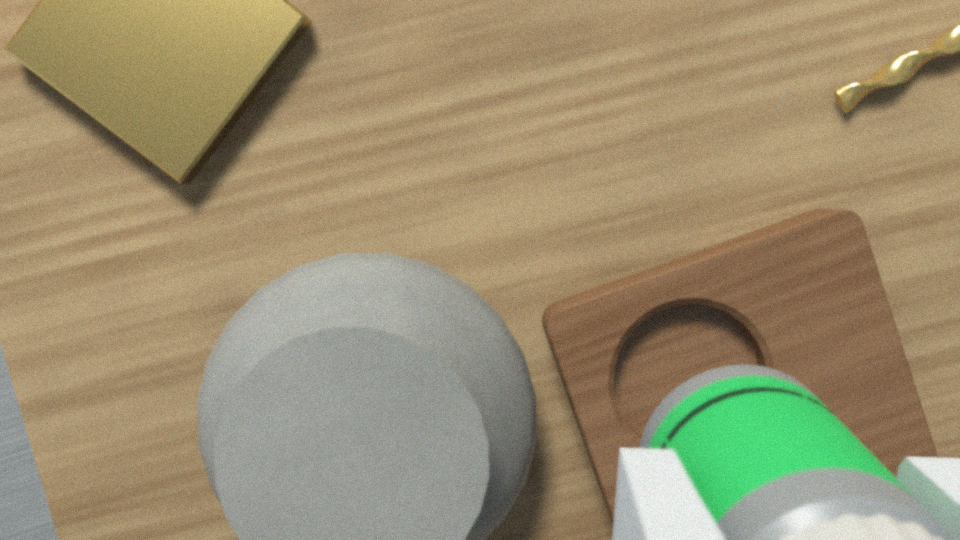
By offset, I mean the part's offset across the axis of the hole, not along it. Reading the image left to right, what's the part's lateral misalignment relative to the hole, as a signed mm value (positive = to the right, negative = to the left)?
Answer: -5.5 mm

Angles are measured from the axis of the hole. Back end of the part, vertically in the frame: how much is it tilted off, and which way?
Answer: 9.3°, down

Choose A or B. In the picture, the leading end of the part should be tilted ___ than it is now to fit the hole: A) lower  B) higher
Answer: A

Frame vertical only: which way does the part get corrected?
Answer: Toward the top

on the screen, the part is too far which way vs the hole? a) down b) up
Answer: a
